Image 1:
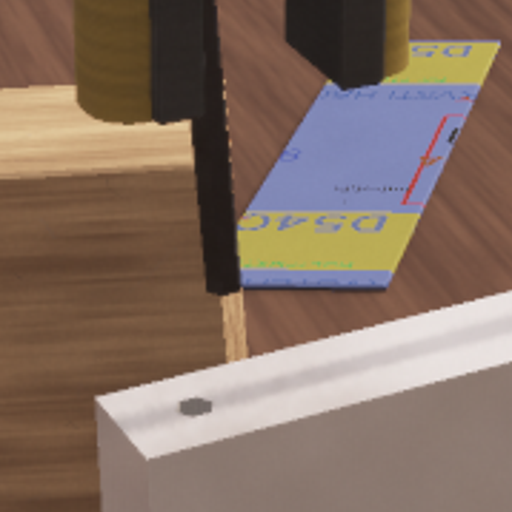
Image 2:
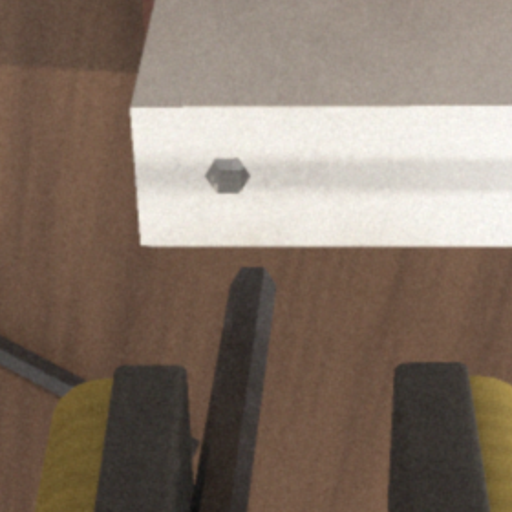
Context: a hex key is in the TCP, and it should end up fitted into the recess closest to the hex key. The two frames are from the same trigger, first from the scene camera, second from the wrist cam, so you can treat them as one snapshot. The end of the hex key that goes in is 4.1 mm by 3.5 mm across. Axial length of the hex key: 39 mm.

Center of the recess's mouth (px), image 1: [194, 407]
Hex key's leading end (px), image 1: [224, 288]
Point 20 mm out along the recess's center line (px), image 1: [187, 243]
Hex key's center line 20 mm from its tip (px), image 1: [208, 116]
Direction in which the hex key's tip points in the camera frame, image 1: [0.03, 0.90, 0.43]
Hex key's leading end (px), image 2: [253, 283]
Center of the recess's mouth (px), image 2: [227, 176]
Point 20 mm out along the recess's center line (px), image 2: [215, 290]
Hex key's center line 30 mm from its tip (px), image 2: [221, 493]
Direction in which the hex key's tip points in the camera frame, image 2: [0.08, -0.61, 0.79]
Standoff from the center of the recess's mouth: 15 mm
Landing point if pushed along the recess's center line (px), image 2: [259, 199]
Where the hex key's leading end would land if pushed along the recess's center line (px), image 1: [229, 410]
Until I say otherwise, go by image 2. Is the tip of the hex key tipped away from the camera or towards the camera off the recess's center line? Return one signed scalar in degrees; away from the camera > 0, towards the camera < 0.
+2
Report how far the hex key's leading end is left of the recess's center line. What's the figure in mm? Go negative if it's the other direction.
-3
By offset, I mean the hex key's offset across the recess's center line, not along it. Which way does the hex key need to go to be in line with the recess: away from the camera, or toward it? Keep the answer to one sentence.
It needs to go toward the camera.
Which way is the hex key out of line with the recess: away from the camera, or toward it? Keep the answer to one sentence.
It is out of line away from the camera.
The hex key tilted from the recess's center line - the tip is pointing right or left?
Right
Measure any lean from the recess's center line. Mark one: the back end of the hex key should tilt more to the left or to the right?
right
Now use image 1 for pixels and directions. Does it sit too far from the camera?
No.
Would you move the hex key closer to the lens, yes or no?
No
